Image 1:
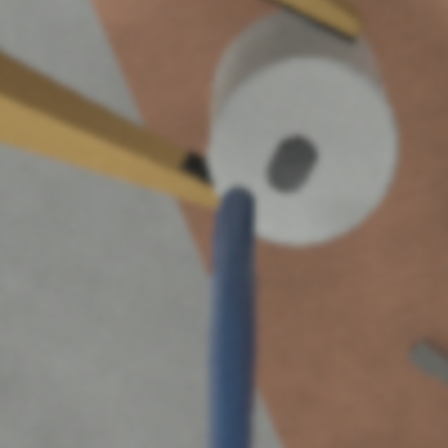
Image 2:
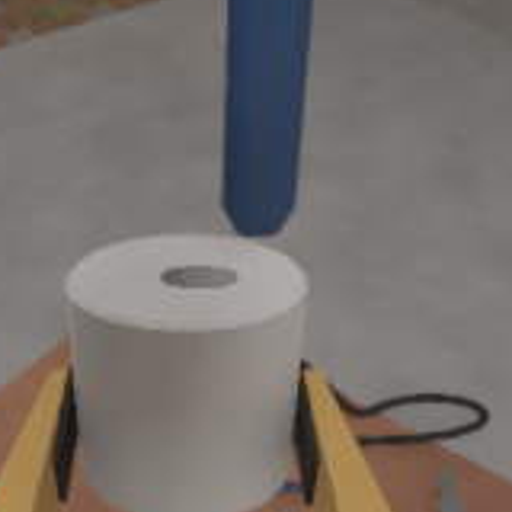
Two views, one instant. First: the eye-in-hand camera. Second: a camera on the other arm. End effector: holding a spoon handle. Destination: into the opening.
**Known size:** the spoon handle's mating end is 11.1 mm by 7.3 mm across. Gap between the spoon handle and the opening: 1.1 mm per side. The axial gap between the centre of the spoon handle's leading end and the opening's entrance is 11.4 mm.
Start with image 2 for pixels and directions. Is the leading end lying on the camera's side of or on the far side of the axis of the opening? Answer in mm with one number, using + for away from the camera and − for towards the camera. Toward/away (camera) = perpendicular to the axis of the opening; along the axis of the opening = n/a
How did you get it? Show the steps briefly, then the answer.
Image 2: leading end at (256, 231), opening at (199, 276)
Image 1: leading end at (234, 203), opening at (291, 165)
Let g be the gap along the axis, d the offset away from image 2's camera, and s the offset to the right in image 2
s ≈ 9.0 mm
In image 2 it looks 6.8 mm out along the axis: 0.93 g + 0.38 d - 0.01 s = 6.8
In image 1 it looks -12.9 mm across the axis (right is positive): 0.81 d - 0.58 s = -12.9
Solving: g = 11.3 mm, d = -9.5 mm
So: -9.5
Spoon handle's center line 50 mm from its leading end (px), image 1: (232, 319)
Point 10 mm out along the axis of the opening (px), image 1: (293, 183)
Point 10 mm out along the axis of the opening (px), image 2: (200, 219)
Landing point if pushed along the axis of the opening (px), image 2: (253, 300)
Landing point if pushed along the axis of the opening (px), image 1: (234, 182)
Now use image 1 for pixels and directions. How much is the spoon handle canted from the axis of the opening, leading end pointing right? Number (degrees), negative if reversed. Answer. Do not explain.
0
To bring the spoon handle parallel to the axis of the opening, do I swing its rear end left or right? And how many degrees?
0°
